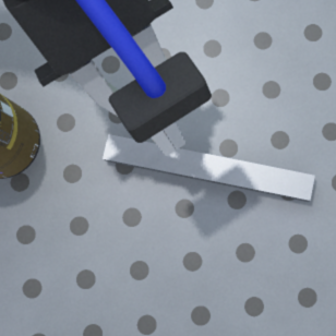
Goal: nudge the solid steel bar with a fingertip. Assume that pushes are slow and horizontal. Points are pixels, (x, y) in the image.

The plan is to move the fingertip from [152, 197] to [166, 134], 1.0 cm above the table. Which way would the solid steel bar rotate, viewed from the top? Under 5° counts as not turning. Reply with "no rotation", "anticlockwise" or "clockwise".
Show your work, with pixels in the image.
In the image, it goes mostly up.
The center of mass is at [209, 168].
The push's line passes left of the center of mass.
Pushing up, left of the center of mass, turns it clockwise.
Answer: clockwise
